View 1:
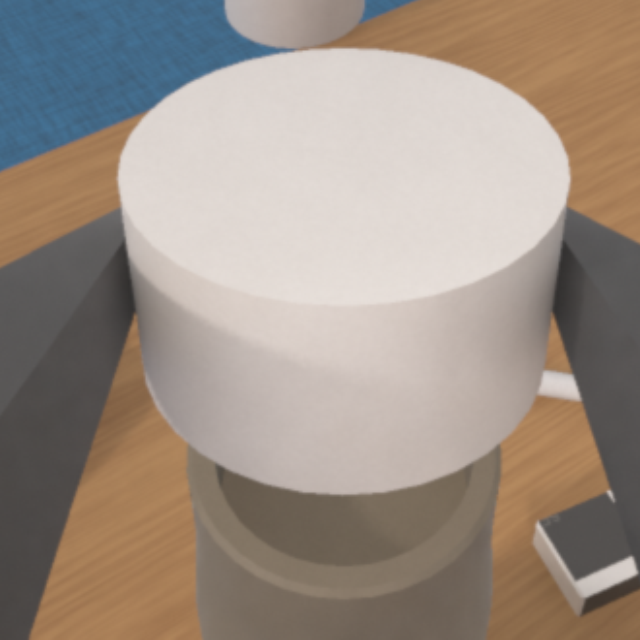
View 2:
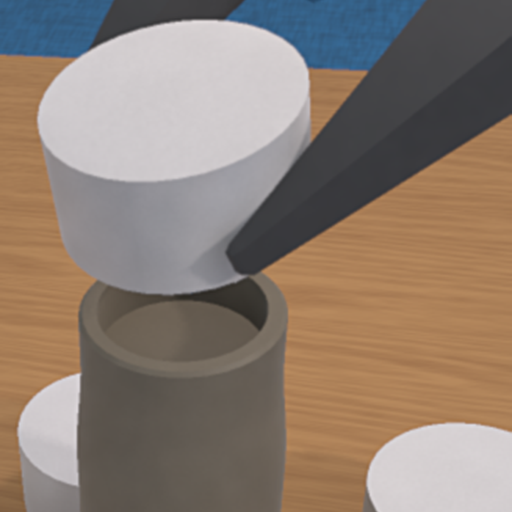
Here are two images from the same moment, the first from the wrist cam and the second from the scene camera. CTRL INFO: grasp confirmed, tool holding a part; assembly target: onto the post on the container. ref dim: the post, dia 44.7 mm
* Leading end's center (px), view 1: [344, 336]
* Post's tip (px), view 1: [344, 445]
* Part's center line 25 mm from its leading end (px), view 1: [343, 175]
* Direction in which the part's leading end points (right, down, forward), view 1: [0.00, 0.82, 0.57]
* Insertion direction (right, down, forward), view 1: [0.00, 0.73, 0.68]
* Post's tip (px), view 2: [181, 308]
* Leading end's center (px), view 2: [183, 210]
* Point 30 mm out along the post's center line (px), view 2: [182, 189]
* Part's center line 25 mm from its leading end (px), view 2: [170, 107]
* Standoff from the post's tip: 24.9 mm
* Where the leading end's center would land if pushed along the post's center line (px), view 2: [182, 307]
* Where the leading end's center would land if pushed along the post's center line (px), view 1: [344, 447]
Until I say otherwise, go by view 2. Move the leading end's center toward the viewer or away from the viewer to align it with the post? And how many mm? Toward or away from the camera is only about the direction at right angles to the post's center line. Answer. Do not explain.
Toward, 0.2 mm
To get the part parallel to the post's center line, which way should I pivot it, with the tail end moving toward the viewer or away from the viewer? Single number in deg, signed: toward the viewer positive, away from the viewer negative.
-6
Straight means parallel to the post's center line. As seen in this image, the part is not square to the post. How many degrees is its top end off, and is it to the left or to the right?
6 degrees, to the left
